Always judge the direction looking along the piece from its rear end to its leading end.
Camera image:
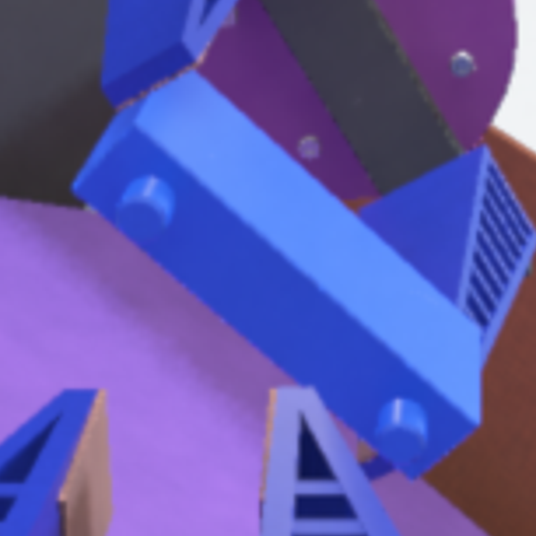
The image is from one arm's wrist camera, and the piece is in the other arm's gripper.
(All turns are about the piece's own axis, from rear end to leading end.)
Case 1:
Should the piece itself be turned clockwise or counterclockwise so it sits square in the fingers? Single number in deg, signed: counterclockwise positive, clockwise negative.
16
